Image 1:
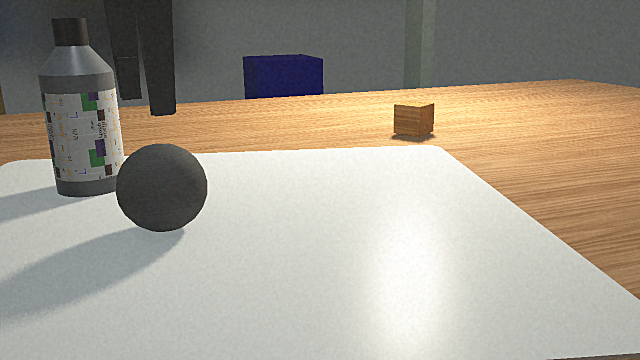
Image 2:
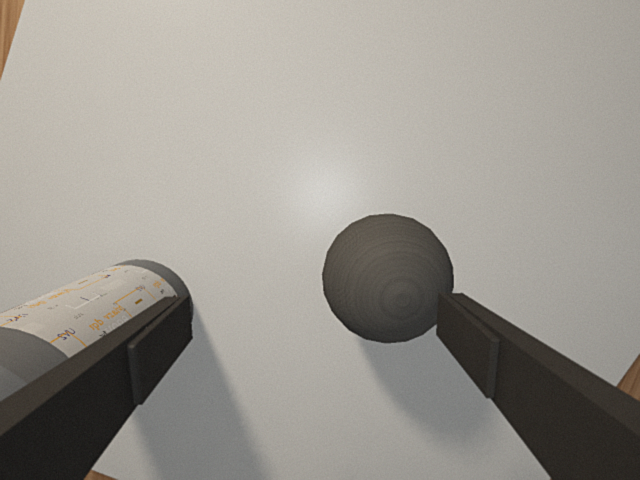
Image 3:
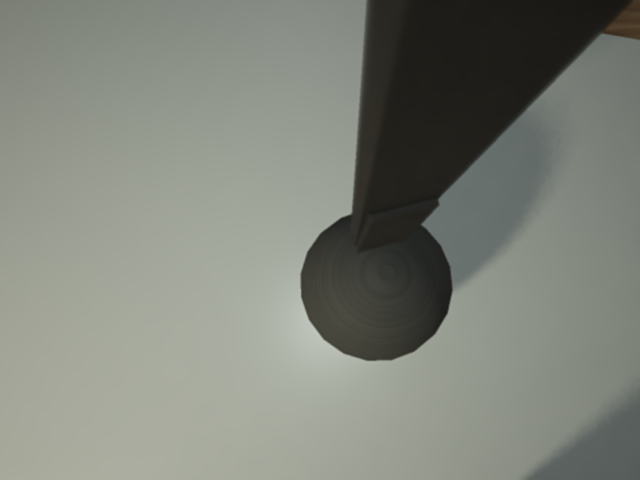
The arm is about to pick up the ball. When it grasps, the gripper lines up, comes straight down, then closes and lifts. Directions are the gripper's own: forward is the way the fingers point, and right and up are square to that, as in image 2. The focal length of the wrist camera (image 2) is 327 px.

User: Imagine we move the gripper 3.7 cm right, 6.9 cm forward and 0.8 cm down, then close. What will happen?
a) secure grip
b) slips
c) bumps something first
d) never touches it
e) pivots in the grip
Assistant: a

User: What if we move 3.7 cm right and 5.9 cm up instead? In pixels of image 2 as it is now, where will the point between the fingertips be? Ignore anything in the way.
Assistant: (428, 140)

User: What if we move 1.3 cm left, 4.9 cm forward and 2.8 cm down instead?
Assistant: (289, 327)
